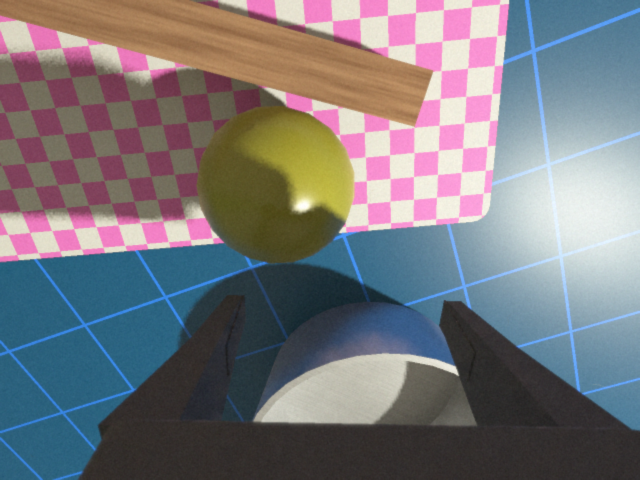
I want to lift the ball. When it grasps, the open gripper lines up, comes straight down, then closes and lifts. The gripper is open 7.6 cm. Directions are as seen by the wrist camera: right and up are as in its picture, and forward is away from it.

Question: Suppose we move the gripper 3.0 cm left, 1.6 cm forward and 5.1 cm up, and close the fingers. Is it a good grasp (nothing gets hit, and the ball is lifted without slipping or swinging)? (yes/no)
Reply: yes

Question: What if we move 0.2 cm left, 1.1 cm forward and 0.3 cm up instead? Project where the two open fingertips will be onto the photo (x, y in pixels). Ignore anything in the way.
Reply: (246, 295) and (429, 300)

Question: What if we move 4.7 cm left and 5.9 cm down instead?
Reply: (124, 460) and (321, 464)

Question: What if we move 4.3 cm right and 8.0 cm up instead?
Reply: (357, 100) and (551, 108)
